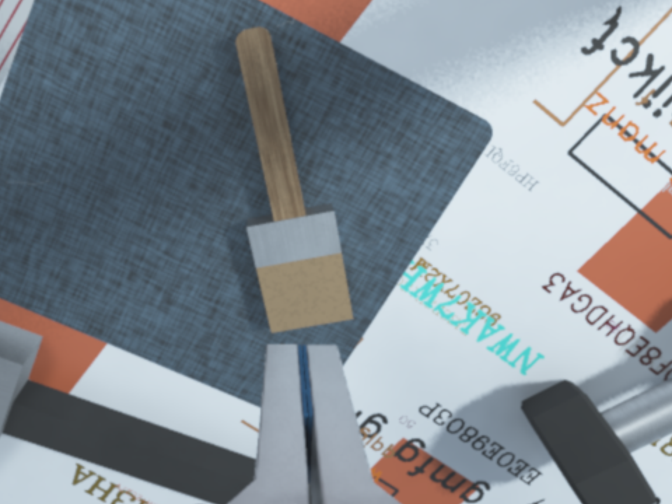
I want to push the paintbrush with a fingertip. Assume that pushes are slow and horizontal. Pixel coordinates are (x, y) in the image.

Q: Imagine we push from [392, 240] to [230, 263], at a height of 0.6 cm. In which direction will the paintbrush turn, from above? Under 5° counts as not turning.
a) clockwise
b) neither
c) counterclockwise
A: a
